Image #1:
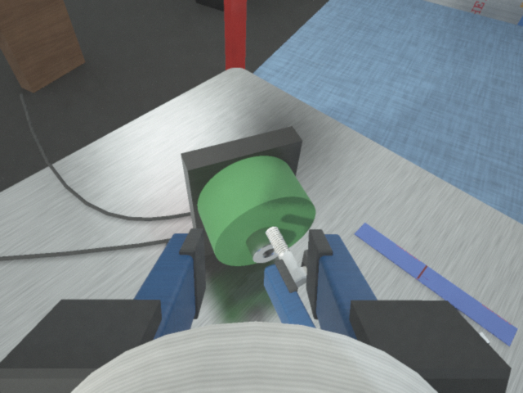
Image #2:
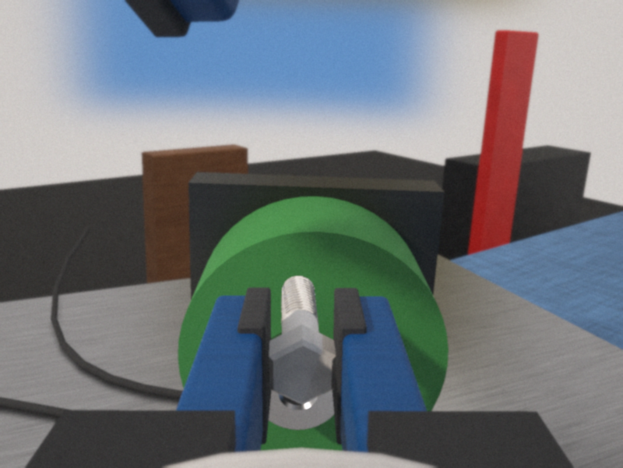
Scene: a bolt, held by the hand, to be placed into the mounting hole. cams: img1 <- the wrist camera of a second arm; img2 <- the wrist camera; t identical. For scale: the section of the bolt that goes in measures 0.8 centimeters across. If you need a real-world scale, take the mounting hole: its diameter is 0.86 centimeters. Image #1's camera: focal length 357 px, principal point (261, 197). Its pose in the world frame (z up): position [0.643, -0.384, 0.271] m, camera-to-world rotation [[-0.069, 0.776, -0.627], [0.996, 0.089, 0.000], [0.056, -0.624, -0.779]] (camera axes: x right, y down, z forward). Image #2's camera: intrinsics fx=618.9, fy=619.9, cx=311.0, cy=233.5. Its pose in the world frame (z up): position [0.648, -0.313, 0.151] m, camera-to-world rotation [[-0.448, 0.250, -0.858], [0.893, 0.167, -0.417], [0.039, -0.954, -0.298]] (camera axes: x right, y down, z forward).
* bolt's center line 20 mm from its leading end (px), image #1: (286, 258)
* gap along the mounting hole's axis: 0 mm
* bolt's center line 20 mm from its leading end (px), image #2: (300, 332)
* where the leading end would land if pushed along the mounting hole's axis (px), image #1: (271, 229)
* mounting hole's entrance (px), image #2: (298, 392)
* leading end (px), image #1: (271, 230)
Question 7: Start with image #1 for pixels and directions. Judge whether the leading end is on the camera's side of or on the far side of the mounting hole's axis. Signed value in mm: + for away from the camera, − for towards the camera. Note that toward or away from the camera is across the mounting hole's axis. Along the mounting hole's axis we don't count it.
-27
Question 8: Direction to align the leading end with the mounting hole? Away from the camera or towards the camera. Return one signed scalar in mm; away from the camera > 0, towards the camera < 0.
+27
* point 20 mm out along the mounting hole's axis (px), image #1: (282, 279)
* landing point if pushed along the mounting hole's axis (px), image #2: (298, 289)
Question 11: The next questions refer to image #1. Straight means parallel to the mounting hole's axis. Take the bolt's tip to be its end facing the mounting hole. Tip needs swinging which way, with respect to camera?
Away from the camera.
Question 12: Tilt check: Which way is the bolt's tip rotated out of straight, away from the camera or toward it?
The tip is rotated 4° toward the camera.
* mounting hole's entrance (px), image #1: (269, 253)
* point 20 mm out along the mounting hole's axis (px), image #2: (297, 441)
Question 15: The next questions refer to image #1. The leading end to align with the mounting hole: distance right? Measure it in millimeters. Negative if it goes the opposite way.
-8
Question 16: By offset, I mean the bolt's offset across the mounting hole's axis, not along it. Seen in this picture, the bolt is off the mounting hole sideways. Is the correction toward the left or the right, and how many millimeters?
Toward the left, 8 mm
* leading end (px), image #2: (298, 290)
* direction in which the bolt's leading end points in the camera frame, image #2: [-0.04, -0.36, 0.93]
